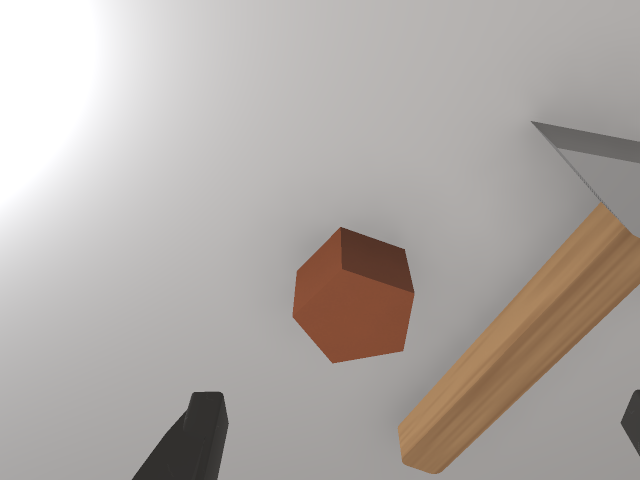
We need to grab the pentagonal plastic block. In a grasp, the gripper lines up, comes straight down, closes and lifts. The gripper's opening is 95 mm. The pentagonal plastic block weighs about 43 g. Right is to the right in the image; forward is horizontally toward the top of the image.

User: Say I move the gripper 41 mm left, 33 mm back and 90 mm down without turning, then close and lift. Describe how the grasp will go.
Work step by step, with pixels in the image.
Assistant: Open fingertips: (175, 289) and (398, 286)
Their height above the table: 13 mm
Way in: a finger hits the pentagonal plastic block at (406, 303).
Answer: A finger hits the pentagonal plastic block on the way in.
